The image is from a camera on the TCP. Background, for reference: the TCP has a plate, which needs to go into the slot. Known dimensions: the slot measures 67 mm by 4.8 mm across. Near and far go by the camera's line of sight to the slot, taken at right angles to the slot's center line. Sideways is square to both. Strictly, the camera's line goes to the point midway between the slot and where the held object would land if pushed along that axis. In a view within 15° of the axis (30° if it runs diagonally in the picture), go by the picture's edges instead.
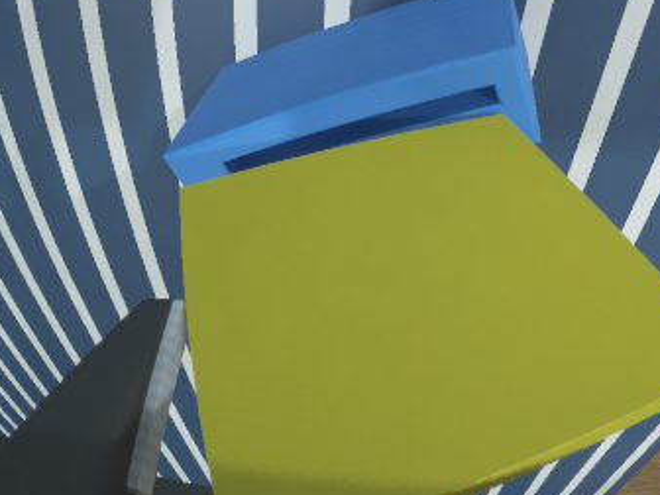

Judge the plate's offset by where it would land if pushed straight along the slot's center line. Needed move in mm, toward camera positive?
-7.2 mm
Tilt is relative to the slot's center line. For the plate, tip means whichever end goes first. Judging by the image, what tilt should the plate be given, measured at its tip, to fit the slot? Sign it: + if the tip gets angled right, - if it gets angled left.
22°
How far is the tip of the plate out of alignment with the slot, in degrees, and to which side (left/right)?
22 degrees, left
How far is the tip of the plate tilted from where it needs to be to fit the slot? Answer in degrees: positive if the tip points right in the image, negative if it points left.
-22°
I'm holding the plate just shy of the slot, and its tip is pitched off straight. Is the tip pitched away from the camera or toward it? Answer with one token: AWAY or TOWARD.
AWAY
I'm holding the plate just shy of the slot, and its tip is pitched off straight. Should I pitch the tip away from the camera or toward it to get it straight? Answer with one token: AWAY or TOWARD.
TOWARD
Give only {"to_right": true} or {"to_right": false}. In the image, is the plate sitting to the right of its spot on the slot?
{"to_right": true}
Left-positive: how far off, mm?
-1.1 mm
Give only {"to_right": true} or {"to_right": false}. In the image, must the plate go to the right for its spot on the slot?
{"to_right": false}
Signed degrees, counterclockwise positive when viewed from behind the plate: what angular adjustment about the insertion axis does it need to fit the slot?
+19
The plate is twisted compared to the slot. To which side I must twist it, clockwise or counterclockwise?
Counterclockwise
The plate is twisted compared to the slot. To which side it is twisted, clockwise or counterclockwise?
Clockwise
